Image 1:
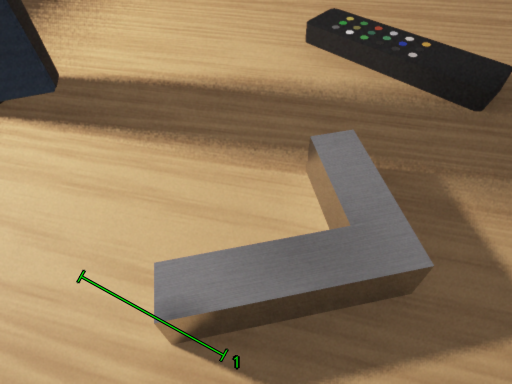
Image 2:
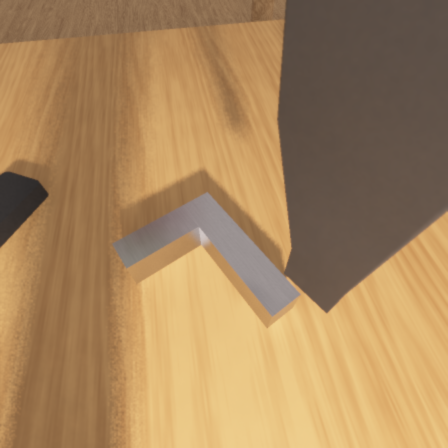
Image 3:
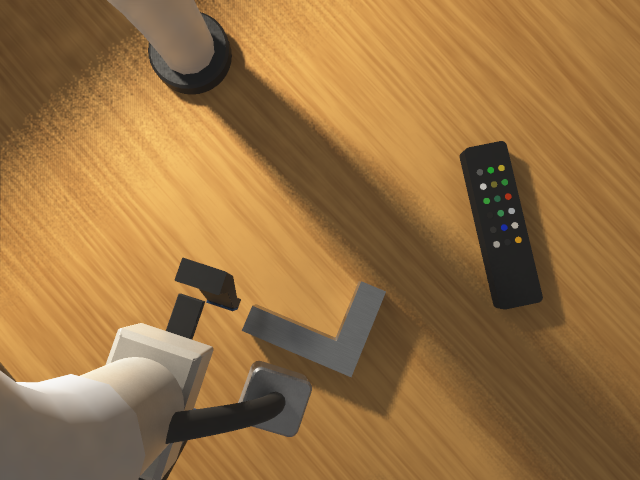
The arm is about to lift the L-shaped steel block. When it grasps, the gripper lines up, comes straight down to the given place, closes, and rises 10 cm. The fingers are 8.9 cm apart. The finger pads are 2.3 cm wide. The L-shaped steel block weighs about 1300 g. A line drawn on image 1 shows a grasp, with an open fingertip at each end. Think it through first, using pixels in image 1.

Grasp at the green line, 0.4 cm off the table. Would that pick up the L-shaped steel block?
Open fingertips: [81, 276] and [223, 355]
Way in: clear.
The fingers overlap it by 2.7 cm from their tips.
They meet a corner or a slope.
That's too steep for friction to hold.
Answer: No.
